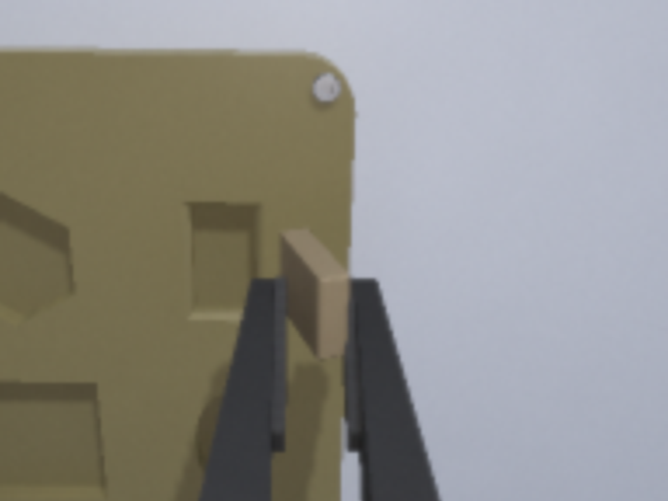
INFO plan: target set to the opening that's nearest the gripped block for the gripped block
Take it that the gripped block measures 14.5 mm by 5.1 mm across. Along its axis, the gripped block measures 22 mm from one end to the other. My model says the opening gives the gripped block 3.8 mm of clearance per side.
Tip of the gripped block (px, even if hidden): (292,266)
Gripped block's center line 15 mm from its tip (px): (319,301)
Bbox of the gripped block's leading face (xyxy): [281, 230, 303, 302]
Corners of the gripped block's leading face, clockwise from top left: (281,232), (303,230), (303,299), (281,302)
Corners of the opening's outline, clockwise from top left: (189,209), (255,209), (256,315), (193,314)
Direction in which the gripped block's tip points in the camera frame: [-0.30, -0.40, 0.87]
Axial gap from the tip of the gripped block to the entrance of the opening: 11 mm
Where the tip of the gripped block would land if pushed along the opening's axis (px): (292,244)
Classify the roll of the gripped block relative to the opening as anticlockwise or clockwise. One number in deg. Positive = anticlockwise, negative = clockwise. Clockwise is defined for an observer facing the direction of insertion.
+1
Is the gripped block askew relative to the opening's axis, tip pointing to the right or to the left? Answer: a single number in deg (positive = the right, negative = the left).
-18
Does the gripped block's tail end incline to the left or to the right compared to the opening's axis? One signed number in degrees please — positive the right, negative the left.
+18
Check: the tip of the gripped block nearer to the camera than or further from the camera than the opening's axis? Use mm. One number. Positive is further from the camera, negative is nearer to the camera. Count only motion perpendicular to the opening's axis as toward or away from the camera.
-5
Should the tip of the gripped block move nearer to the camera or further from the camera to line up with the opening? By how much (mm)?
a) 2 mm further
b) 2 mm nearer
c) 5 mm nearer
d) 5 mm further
d
